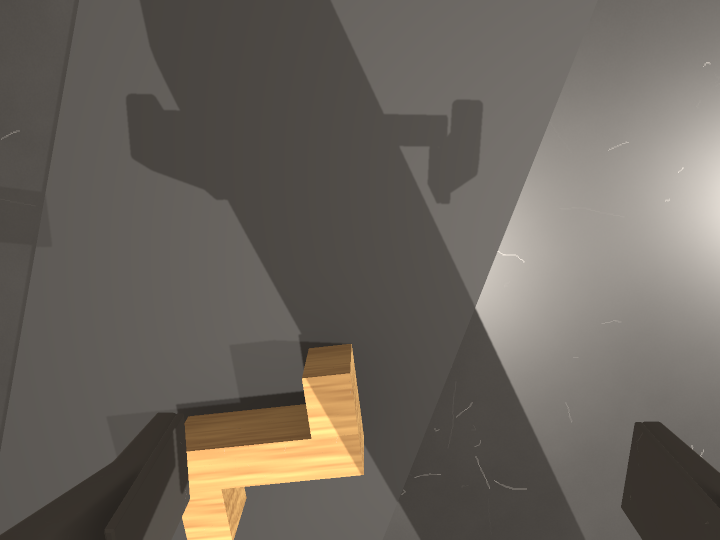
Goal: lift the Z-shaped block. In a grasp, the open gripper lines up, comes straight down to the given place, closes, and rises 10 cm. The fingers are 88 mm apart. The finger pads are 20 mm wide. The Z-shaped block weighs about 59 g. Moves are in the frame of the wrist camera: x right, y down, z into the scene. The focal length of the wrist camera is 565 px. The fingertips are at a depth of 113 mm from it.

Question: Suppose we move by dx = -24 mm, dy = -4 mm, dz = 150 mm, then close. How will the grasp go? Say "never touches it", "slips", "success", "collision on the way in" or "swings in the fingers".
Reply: success
